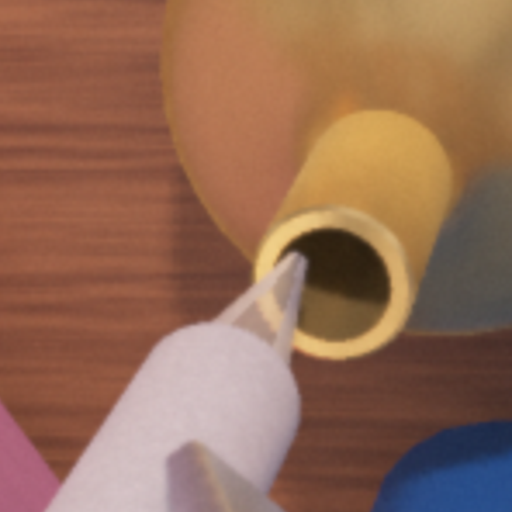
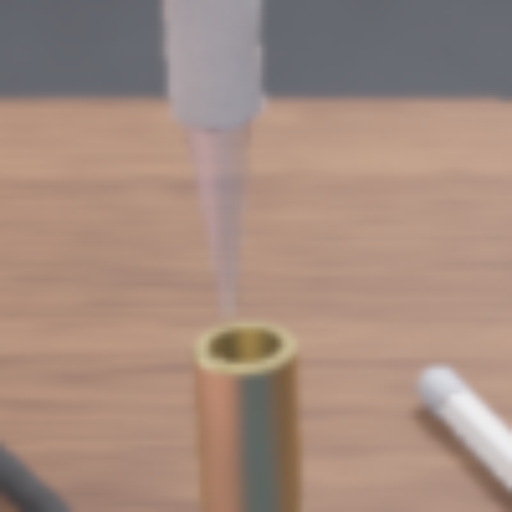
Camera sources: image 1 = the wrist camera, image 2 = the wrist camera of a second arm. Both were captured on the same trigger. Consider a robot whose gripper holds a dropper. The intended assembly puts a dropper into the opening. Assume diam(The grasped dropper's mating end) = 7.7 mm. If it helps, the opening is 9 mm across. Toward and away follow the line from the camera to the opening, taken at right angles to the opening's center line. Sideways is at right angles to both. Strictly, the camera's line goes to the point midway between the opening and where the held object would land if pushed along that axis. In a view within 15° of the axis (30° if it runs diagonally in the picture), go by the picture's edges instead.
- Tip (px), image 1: [295, 263]
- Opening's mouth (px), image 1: [331, 285]
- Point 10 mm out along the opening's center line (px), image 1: [308, 335]
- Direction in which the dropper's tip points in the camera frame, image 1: [0.26, -0.21, 0.94]
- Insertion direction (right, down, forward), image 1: [0.25, -0.21, 0.95]
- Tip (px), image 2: [229, 315]
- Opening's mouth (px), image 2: [245, 345]
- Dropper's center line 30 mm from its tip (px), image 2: [215, 74]
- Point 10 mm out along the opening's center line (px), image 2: [241, 267]
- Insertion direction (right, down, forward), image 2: [0.00, 0.93, 0.37]
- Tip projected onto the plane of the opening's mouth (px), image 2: [230, 334]
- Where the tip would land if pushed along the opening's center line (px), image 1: [301, 251]
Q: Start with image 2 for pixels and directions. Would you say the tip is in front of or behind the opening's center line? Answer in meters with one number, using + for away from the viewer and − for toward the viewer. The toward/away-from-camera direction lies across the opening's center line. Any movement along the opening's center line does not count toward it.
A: 0.0028
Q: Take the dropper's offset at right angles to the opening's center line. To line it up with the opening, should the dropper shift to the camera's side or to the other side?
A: the camera's side
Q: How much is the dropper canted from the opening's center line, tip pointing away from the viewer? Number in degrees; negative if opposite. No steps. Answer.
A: 0
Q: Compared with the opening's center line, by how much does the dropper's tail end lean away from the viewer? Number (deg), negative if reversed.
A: 0
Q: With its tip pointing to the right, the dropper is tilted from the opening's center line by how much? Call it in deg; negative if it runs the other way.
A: 1
